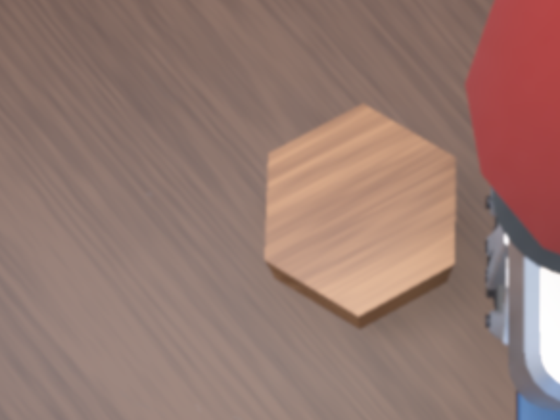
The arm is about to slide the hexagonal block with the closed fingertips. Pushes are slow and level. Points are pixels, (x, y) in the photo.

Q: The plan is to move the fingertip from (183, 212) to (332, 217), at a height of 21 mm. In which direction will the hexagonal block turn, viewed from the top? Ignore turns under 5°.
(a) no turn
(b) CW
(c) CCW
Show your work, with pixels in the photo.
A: In the photo, it goes mostly right.
The center of mass is at (361, 220).
The push's line passes through the center of mass.
Pushing right, through the center of mass, slides it with almost no turn.
Answer: a
